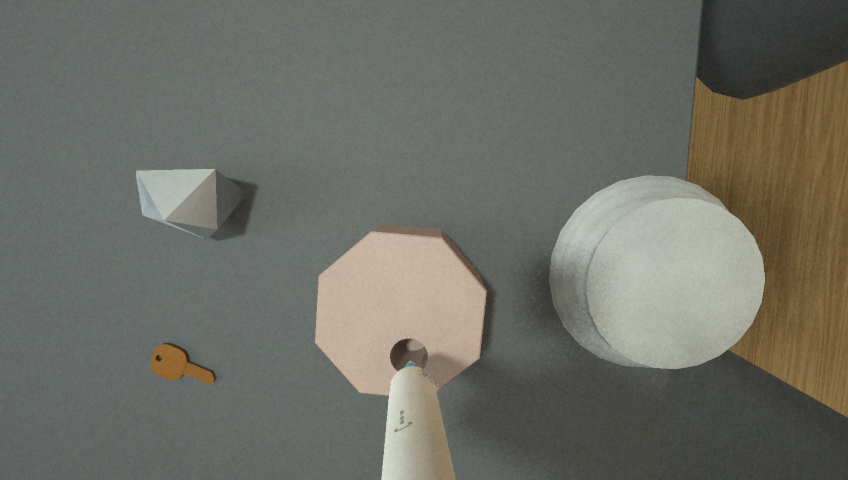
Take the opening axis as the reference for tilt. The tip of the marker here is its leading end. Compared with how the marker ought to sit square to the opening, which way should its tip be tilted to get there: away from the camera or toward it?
Toward it

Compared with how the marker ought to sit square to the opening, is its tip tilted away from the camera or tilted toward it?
Away from the camera

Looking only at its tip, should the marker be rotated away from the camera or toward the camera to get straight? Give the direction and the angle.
Toward the camera, 8°

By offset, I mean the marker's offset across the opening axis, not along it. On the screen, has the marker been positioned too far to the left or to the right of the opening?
It has been positioned too far to the right.

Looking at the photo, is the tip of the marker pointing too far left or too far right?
It's pointing too far left.

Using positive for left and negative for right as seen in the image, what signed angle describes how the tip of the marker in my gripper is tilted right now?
3°
